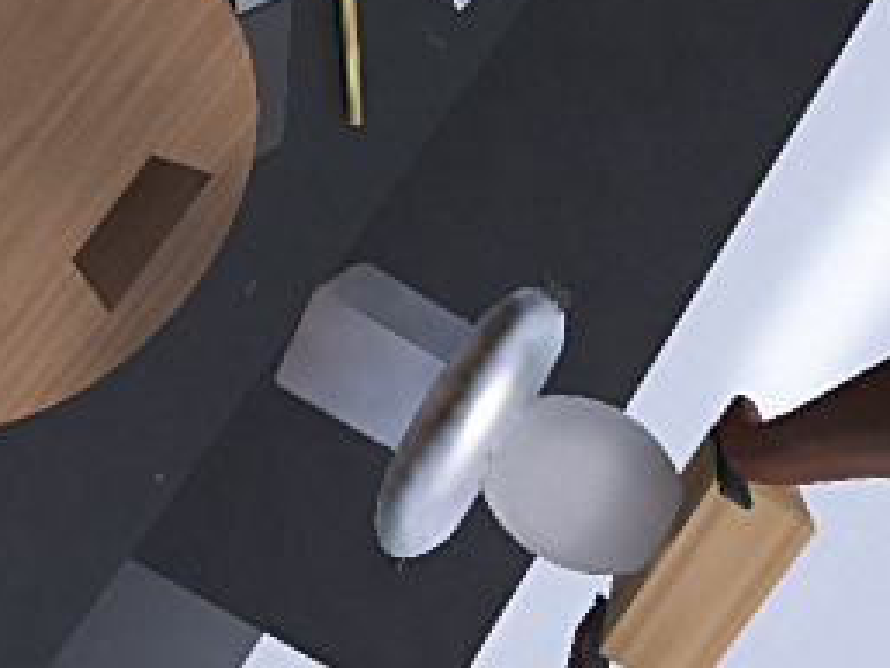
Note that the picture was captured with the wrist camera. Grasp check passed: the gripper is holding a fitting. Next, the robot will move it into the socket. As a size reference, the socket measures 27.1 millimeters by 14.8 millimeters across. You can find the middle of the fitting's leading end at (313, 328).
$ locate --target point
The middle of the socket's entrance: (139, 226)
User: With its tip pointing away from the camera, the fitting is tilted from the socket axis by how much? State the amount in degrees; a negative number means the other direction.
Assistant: 0.0
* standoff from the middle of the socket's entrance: 28.0 mm
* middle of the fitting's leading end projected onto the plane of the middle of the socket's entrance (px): (144, 226)

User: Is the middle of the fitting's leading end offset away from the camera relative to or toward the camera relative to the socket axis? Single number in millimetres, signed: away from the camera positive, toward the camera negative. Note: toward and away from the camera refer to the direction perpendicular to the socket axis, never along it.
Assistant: 1.1

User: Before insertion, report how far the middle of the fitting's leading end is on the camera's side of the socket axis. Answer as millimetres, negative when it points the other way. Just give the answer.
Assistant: -1.1
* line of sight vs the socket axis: 59.8°
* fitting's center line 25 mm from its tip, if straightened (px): (456, 415)

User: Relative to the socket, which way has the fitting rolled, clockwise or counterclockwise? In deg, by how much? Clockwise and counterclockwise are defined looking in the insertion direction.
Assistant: 24.6° counterclockwise

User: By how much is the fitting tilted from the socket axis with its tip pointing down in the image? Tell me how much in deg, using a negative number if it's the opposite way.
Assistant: 1.0
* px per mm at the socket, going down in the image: 6.9
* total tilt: 1.0°
